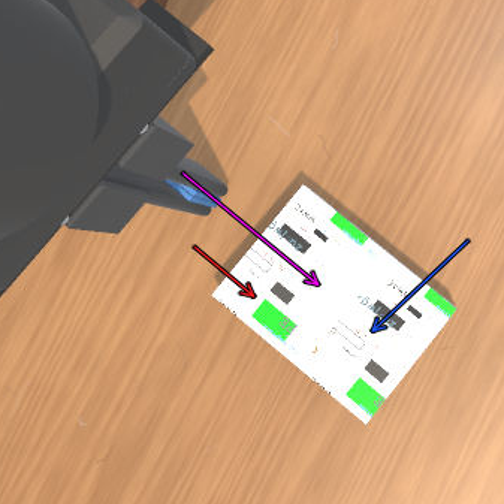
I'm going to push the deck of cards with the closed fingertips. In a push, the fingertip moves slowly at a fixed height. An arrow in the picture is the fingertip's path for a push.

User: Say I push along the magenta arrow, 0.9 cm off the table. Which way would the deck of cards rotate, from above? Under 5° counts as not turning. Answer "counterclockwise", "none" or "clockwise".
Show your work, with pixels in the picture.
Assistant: The push goes from (183, 173) to (317, 284).
In the picture, it goes mostly right.
The center of mass is at (336, 301).
The push's line passes through the center of mass.
Pushing right, through the center of mass, slides it with almost no turn.
Answer: none
